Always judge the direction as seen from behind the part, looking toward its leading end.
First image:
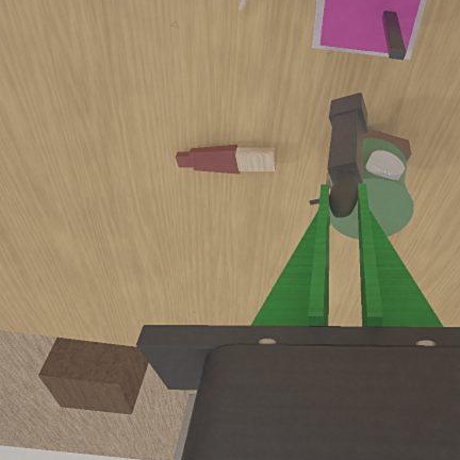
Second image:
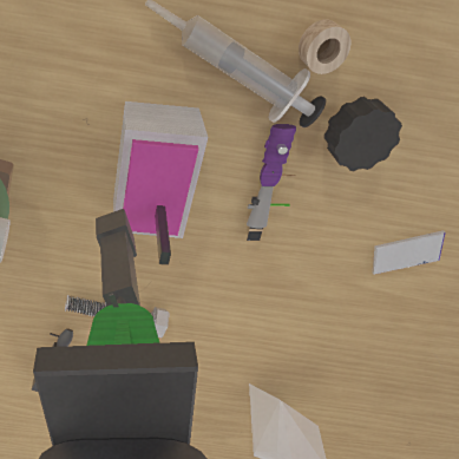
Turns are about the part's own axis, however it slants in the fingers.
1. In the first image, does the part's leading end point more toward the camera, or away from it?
Away

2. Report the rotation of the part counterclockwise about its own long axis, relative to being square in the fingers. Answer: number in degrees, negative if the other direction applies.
15

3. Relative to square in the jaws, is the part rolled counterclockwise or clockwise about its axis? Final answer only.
Counterclockwise
